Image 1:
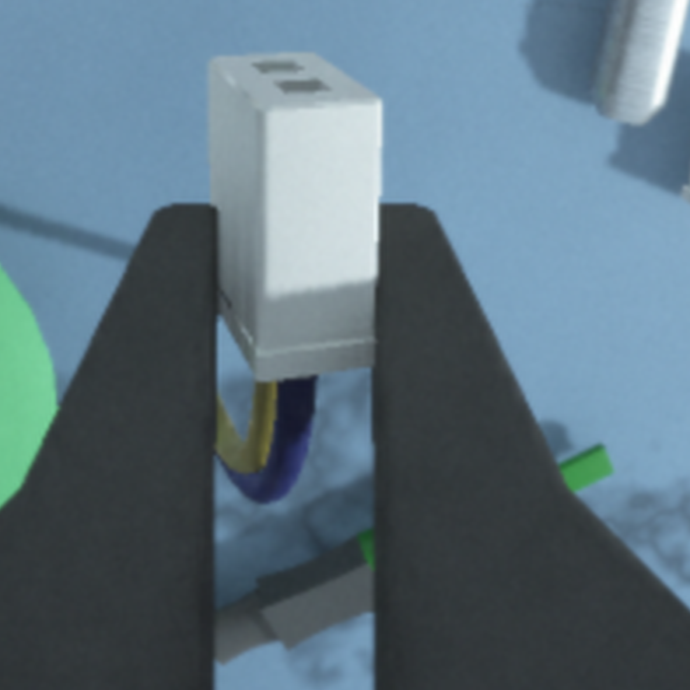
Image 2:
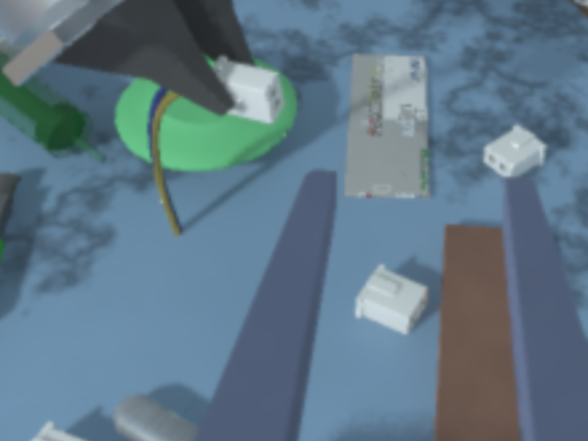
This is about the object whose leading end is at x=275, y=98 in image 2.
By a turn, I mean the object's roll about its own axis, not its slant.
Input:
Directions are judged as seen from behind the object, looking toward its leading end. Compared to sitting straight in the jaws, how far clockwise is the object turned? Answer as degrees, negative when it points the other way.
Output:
17
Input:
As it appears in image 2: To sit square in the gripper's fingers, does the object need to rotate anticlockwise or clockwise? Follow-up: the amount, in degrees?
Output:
clockwise, 17 degrees
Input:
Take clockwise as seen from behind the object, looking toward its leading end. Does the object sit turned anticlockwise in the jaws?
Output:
no
